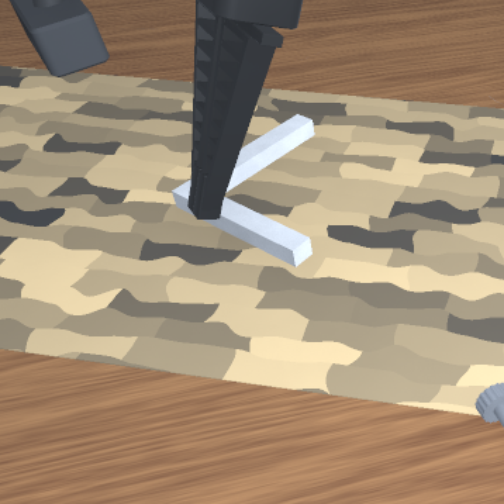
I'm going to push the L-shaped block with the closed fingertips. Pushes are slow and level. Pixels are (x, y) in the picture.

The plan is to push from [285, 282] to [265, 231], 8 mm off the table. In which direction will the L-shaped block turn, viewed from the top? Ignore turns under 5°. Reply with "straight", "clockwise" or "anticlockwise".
anticlockwise
